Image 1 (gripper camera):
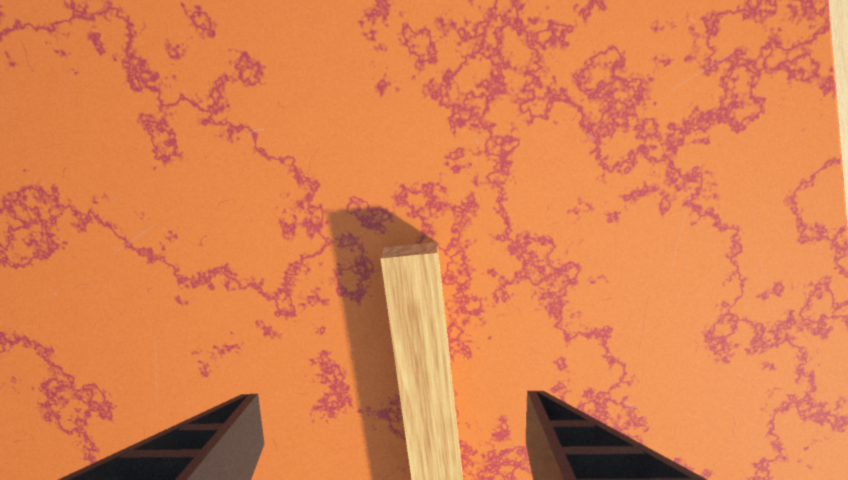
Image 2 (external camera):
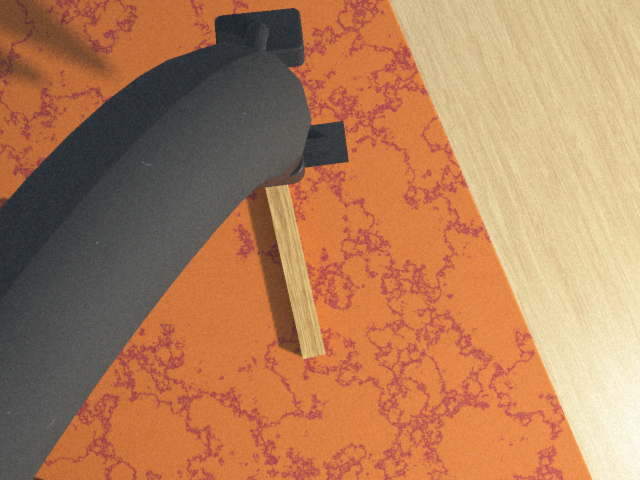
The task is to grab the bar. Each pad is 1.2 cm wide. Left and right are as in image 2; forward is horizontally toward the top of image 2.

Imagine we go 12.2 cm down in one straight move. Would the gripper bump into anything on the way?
Yes.
